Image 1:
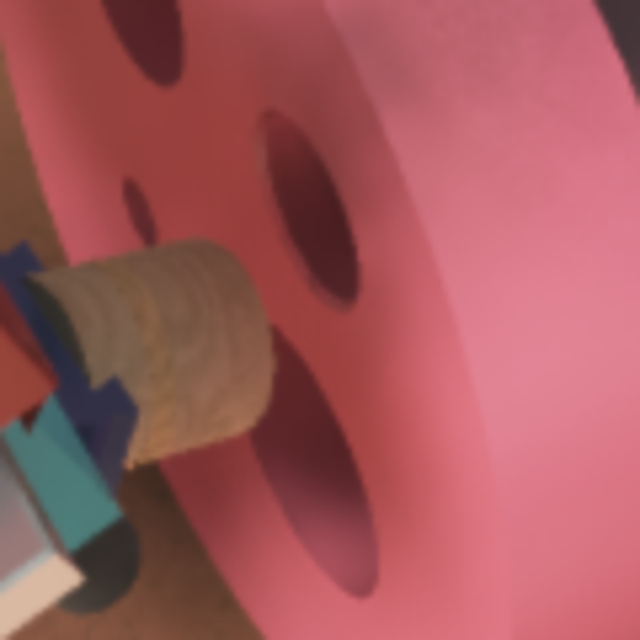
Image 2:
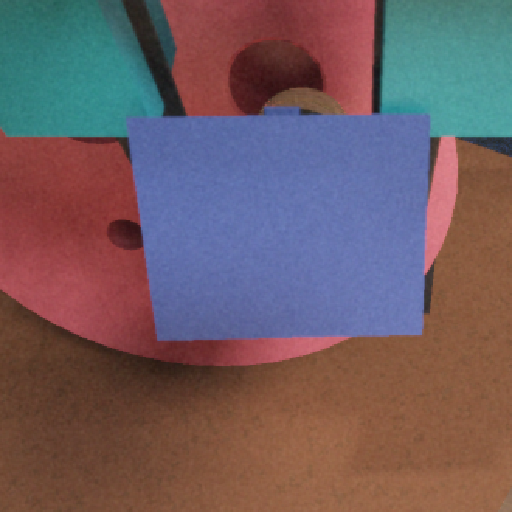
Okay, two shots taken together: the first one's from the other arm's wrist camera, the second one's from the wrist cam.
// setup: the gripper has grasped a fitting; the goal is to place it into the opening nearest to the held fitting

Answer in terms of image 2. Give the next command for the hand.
Swing the fitting's rear end 16° away from the viewer, pivoting on its tip. Move the fitting 8.6 mm to the left and 2.9 mm toward the viewer. Then guide it straight in.
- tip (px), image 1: (220, 333)
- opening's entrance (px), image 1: (305, 211)
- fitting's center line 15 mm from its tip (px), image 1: (104, 364)
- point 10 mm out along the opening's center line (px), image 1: (229, 242)
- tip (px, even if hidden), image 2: (303, 135)
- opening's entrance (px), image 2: (275, 87)
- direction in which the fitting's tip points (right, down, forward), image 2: [-0.03, -0.36, 0.93]
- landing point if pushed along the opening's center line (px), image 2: (307, 104)
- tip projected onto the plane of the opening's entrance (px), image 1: (337, 282)
